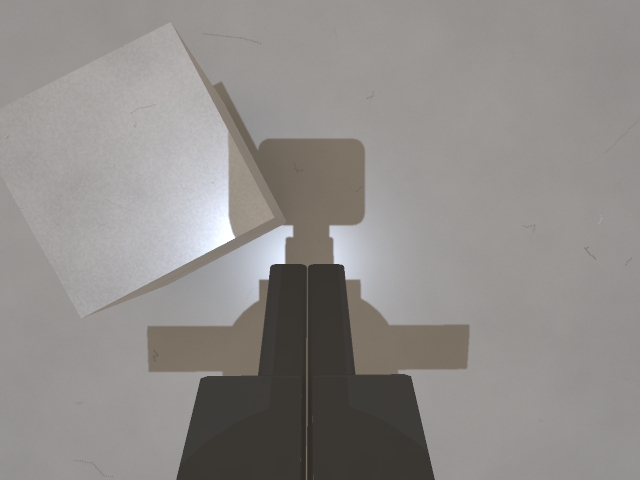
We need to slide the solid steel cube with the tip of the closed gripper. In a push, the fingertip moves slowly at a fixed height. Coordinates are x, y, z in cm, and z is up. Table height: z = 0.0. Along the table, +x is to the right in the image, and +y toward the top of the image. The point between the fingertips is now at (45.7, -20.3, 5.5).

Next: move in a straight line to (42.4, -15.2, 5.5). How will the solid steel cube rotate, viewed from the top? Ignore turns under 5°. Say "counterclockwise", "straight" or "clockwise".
counterclockwise

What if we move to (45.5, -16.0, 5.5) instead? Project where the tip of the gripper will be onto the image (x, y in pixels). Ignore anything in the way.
(302, 128)

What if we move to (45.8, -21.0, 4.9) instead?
(310, 298)

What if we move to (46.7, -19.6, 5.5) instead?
(344, 254)
